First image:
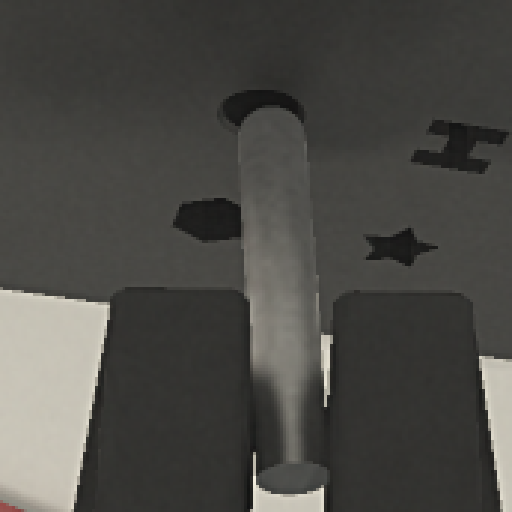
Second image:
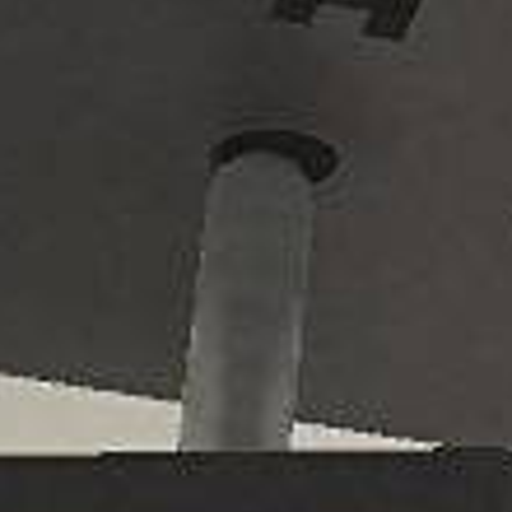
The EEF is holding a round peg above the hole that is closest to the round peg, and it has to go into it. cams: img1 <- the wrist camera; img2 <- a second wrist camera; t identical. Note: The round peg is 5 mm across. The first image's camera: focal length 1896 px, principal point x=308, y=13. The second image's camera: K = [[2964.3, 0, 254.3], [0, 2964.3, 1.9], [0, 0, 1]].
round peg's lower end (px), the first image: x=269, y=112
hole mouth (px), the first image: x=261, y=114
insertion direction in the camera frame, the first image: [0.01, -0.79, 0.61]
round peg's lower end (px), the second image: x=265, y=161
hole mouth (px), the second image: x=277, y=165
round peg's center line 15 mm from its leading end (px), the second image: x=235, y=439
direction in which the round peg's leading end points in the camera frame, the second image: [0.09, -0.79, 0.61]
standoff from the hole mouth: 0.2 mm
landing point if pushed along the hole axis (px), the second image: x=265, y=157
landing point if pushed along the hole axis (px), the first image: x=269, y=110
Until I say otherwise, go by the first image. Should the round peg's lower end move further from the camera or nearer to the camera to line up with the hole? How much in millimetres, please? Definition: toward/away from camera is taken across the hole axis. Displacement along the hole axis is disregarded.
further, 0.6 mm
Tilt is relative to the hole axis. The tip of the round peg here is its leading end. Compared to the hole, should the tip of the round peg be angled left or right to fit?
Right.
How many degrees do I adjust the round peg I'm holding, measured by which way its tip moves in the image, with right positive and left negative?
4°
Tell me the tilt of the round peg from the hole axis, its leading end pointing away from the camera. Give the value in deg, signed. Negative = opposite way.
0
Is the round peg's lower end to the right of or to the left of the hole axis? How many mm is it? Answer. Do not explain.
right, 0.6 mm
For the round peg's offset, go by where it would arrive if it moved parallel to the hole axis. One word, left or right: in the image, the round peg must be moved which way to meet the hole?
left
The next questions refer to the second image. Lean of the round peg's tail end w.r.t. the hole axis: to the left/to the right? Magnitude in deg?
left, 1°
